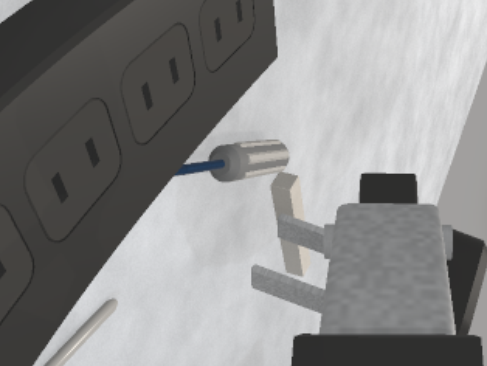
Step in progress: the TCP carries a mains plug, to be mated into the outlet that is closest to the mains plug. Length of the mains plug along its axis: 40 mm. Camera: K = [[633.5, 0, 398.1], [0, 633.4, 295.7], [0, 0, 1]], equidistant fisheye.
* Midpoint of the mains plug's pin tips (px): [265, 249]
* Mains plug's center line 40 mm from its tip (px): [462, 321]
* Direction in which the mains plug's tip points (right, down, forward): [-0.94, -0.34, 0.00]
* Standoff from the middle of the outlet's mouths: 52.2 mm
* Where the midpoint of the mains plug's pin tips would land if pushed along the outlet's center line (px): [64, 193]
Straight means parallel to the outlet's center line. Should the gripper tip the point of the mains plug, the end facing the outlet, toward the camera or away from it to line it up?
Away from it
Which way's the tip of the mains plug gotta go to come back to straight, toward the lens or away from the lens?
Away
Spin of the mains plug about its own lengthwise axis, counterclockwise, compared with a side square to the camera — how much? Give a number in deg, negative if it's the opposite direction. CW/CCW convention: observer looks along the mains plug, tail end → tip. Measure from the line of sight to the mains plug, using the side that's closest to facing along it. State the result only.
-32
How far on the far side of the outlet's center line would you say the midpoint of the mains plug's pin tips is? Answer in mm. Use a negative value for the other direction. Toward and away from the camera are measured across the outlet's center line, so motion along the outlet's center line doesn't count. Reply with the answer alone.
-2.1
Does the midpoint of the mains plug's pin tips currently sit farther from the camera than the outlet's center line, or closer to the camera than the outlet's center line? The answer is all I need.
Closer
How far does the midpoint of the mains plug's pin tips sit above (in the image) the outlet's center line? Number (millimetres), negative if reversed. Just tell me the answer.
-5.8
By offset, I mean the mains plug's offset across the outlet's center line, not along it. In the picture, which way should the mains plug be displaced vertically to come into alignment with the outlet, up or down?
Up
